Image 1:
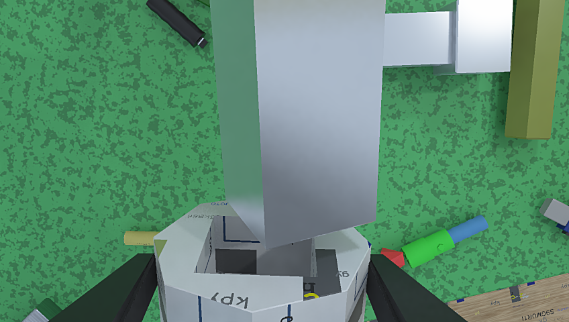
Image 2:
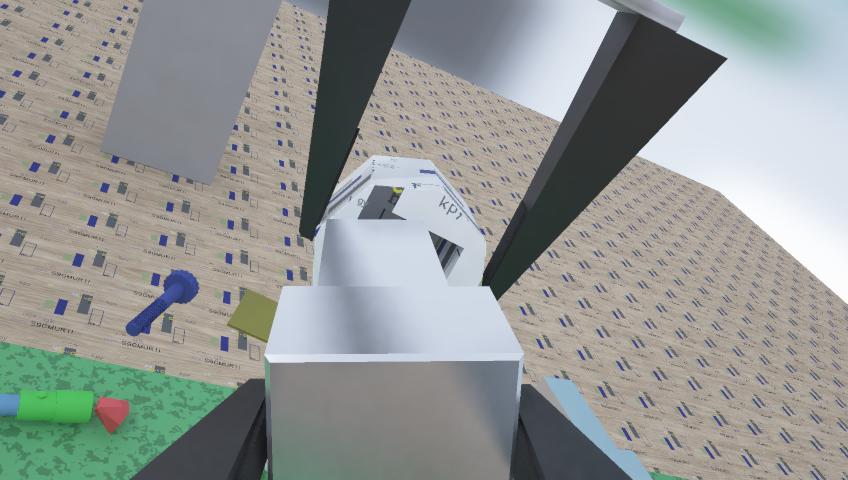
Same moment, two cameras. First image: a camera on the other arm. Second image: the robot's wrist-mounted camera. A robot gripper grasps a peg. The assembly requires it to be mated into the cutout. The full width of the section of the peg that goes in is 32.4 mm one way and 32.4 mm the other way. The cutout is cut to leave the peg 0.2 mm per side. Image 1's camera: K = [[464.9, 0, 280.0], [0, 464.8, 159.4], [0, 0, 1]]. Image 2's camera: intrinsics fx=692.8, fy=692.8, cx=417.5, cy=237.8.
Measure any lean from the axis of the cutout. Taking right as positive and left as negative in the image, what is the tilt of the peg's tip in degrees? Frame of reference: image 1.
3°
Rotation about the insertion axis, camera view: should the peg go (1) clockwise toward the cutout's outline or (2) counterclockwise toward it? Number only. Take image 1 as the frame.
1
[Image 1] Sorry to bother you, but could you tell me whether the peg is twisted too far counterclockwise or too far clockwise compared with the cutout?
Counterclockwise
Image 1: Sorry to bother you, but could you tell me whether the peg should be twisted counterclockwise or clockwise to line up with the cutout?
Clockwise
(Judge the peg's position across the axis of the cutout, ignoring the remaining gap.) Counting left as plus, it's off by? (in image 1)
-10.5 mm
